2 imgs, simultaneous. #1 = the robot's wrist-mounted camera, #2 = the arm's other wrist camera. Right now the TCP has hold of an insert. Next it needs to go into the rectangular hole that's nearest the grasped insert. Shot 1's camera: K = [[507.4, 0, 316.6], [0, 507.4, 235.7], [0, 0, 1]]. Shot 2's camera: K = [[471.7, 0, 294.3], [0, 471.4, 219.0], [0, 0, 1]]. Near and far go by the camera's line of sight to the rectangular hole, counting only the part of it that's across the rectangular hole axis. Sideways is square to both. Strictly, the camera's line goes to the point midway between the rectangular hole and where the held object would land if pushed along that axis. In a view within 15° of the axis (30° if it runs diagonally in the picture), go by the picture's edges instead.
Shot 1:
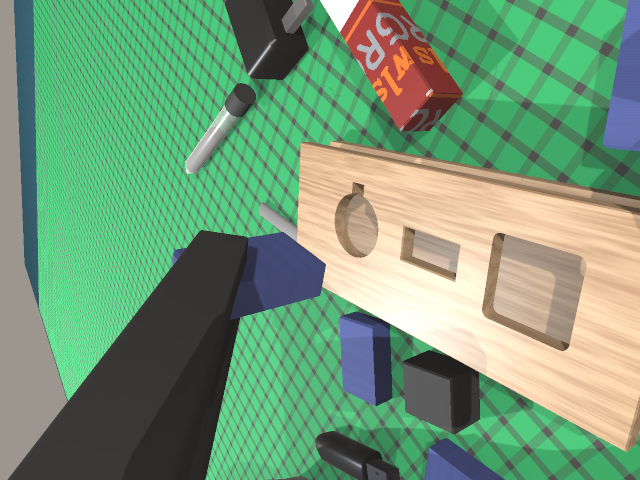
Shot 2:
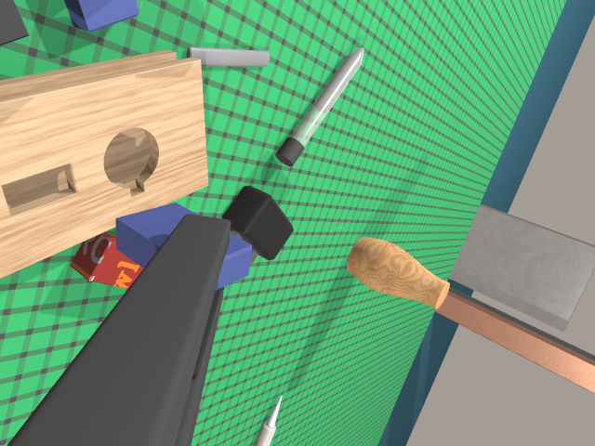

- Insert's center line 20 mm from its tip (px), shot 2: (189, 251)

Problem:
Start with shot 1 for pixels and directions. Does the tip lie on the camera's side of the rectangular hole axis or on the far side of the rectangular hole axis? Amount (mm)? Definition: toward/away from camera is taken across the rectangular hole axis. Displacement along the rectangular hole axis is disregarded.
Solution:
9.8 mm to the far side

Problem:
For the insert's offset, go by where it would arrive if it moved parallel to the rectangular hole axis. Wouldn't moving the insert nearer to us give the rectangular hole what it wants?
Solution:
Yes
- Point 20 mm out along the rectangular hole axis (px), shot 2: (74, 212)
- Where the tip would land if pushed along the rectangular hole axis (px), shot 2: (75, 179)

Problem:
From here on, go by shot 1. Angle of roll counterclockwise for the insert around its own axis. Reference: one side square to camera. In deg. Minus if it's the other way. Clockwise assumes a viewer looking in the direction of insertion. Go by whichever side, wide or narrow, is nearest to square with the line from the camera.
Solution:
-34
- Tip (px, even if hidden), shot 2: (145, 223)
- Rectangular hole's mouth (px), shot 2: (41, 190)
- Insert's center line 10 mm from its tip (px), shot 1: (273, 268)
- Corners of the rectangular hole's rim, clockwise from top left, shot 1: (404, 226), (459, 245), (454, 280), (401, 259)
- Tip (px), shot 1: (303, 262)
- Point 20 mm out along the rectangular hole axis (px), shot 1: (381, 264)
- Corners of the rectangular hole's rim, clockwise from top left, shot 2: (2, 186), (70, 164), (76, 193), (12, 217)
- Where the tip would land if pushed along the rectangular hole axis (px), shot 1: (401, 241)

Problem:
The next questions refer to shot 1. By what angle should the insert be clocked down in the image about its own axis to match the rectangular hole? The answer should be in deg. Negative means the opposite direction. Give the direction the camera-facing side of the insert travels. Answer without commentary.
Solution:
-10

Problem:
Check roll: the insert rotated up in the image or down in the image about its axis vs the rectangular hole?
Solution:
Down
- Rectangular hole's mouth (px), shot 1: (428, 252)
